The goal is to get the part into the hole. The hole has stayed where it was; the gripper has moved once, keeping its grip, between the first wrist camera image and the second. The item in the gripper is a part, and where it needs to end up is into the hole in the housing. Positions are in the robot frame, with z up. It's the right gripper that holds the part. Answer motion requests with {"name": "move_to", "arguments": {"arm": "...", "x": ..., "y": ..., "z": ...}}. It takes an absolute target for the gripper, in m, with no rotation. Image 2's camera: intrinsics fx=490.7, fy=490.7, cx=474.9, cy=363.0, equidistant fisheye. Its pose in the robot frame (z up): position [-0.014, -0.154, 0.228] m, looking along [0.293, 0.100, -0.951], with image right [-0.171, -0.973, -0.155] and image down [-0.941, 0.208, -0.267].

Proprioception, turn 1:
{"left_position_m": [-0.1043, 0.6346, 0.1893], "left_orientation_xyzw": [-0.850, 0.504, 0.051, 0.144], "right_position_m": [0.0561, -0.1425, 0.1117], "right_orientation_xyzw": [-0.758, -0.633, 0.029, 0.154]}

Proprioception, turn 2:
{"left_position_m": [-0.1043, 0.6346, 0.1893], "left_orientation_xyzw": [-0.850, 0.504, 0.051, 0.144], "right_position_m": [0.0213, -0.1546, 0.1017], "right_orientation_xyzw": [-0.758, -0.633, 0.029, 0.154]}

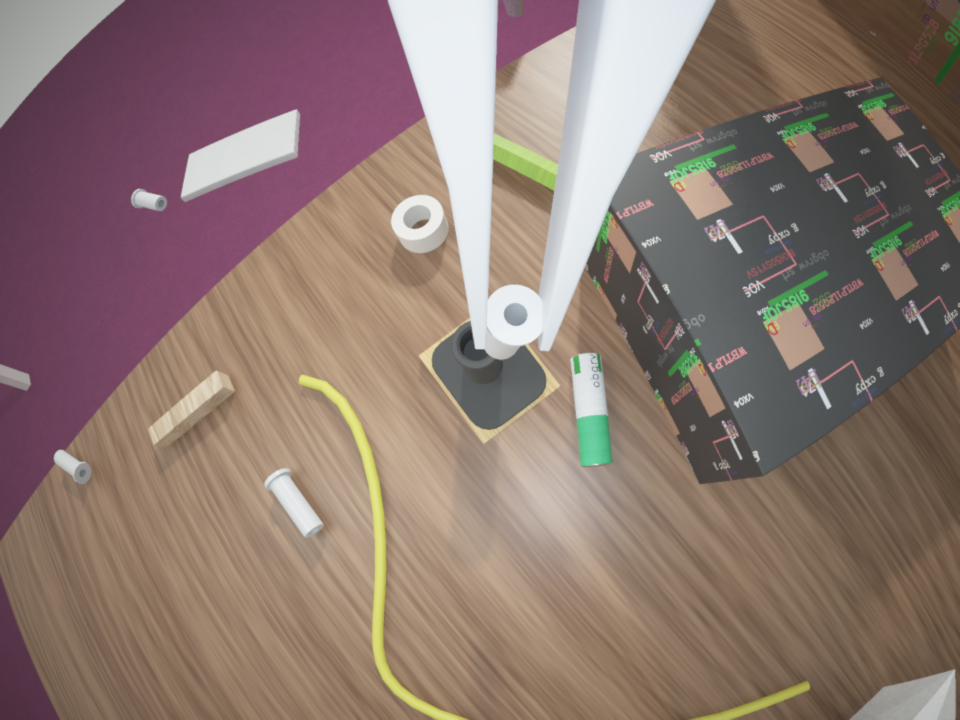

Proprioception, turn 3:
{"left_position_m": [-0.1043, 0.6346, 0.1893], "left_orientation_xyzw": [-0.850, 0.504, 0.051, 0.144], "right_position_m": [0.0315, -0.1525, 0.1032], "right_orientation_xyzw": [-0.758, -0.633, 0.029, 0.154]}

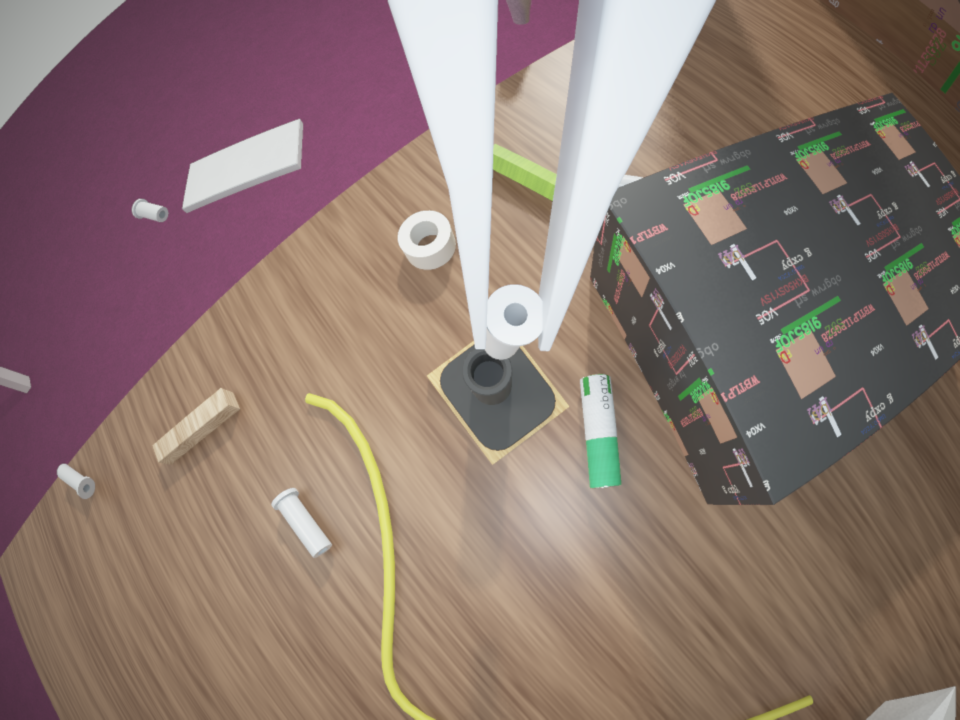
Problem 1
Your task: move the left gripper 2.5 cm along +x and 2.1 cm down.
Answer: {"name": "move_to", "arguments": {"arm": "left", "x": -0.0793, "y": 0.6346, "z": 0.1683}}

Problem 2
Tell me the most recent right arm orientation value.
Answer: [-0.758, -0.633, 0.029, 0.154]

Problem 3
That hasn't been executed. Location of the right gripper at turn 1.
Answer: [0.0561, -0.1425, 0.1117]

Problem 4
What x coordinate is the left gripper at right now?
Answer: -0.1043
